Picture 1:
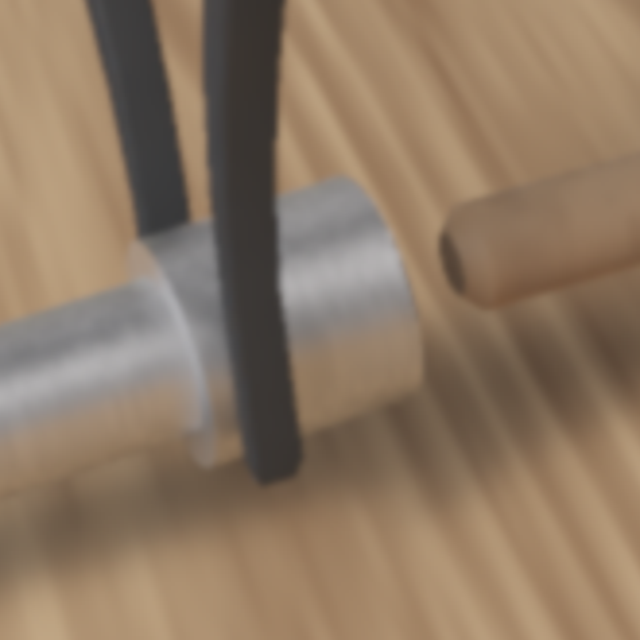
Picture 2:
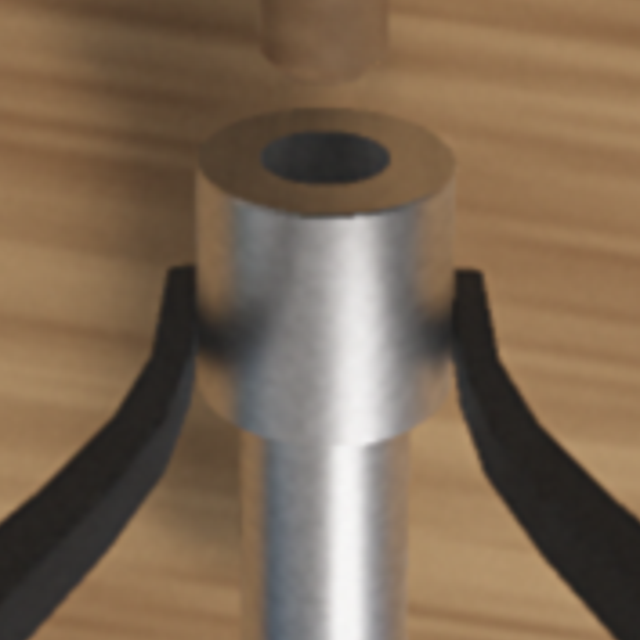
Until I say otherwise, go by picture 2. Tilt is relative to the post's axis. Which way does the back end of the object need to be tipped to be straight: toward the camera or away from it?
The back end needs to be tipped toward the camera.

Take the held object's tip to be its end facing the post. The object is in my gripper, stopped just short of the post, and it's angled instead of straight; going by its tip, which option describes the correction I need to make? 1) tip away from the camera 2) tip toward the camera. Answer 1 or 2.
1
